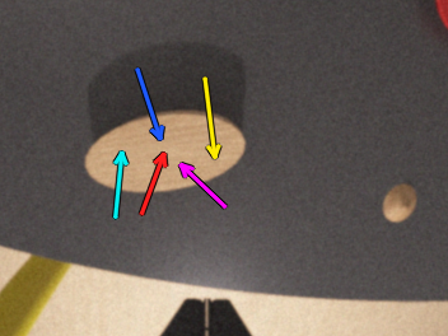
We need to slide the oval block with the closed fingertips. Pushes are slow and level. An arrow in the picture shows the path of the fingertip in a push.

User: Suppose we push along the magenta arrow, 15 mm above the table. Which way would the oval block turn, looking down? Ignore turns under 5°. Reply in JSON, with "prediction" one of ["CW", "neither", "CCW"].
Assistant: {"prediction": "neither"}
